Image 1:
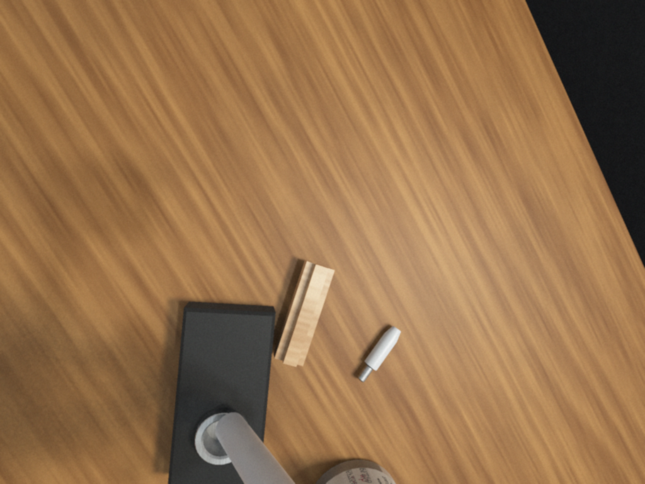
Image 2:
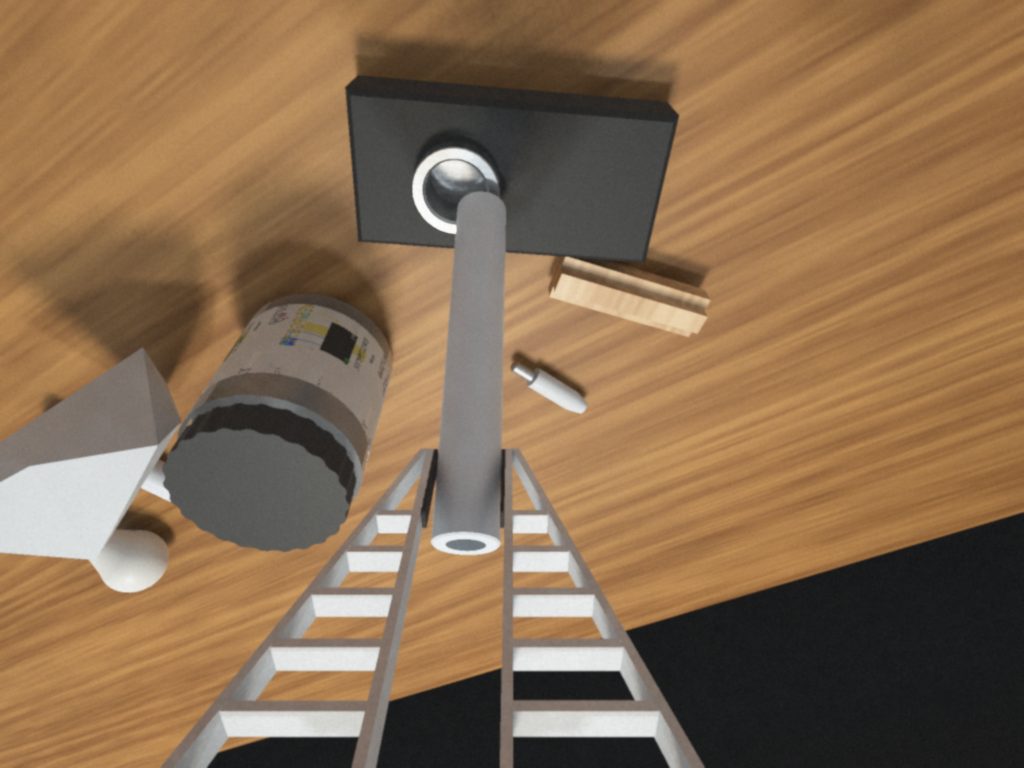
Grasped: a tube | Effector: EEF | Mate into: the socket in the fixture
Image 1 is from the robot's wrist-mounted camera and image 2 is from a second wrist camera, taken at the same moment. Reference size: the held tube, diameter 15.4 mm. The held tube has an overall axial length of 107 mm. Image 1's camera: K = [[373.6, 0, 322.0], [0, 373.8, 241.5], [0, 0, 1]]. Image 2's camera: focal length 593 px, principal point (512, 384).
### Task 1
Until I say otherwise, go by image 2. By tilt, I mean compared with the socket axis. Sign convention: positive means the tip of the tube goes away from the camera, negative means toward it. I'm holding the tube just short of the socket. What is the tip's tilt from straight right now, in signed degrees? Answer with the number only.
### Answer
-20.1
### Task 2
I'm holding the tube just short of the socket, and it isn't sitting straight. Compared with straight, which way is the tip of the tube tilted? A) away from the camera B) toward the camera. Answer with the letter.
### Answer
B
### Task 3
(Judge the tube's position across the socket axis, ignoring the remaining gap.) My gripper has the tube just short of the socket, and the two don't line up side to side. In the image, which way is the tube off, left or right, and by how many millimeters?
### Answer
Right, 9 mm
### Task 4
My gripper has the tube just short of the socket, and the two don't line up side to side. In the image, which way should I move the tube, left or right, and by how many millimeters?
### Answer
Left, 9 mm
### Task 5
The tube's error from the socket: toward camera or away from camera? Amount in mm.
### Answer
Away from camera, 3 mm.
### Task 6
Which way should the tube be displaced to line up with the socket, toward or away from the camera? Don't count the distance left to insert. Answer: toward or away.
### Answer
toward
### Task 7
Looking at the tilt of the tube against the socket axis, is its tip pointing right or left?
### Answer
Left
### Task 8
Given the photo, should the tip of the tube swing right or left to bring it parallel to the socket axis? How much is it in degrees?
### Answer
Right, 3.8 degrees
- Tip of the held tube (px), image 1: (230, 427)
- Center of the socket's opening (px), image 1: (221, 439)
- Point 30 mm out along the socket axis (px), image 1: (217, 475)
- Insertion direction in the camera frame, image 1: [-0.19, -0.03, 0.98]
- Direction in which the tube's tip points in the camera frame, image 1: [-0.52, -0.03, 0.85]
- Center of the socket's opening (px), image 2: (455, 192)
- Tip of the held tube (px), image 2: (481, 211)
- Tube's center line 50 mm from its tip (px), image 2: (475, 337)
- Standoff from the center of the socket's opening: 4 mm
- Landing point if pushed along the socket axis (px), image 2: (482, 206)
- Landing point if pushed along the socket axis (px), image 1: (230, 423)
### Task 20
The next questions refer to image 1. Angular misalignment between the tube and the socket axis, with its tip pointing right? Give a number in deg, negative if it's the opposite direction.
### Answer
-20.4
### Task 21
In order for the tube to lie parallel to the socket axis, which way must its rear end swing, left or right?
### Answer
Left
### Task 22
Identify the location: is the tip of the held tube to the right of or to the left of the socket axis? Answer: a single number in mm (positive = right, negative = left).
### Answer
4
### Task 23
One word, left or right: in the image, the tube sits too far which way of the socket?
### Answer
right
